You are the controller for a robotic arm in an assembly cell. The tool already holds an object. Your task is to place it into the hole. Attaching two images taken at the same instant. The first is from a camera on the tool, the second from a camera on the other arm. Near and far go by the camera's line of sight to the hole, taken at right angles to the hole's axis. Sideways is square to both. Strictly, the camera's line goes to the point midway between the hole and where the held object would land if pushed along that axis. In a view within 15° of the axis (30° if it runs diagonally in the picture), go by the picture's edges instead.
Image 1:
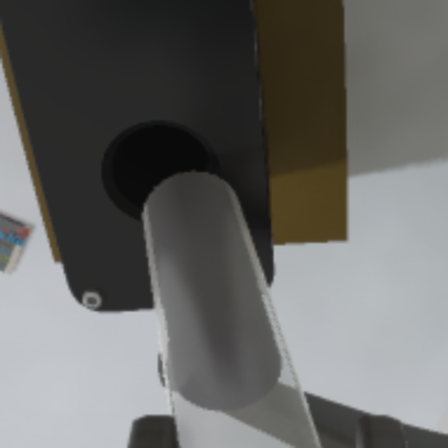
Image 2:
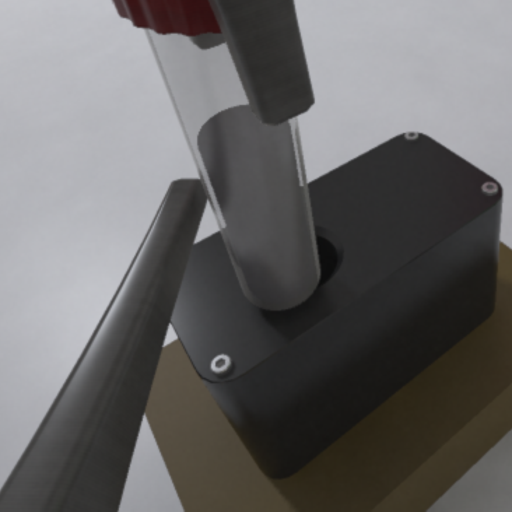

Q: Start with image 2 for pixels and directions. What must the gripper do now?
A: Swing the object's rear end 3 degrees left and 10 degrees farther from the camera, pivoting on its tip. Shift the object 6 mm right and 8 mm farther from the camera. Then slide it straight in.
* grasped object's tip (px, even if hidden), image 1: [191, 212]
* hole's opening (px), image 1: [160, 174]
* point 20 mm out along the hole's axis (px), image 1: [151, 223]
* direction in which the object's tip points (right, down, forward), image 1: [-0.16, -0.69, 0.71]
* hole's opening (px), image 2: [299, 257]
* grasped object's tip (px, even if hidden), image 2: [281, 276]
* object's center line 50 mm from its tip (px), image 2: [247, 143]
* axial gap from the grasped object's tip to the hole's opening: 4 mm
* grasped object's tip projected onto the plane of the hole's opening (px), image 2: [284, 285]
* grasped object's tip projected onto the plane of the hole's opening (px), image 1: [191, 203]

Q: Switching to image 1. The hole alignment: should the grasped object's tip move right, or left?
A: left

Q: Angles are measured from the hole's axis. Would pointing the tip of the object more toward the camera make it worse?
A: No

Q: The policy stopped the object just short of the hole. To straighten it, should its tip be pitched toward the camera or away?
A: Its tip should be pitched toward the camera.
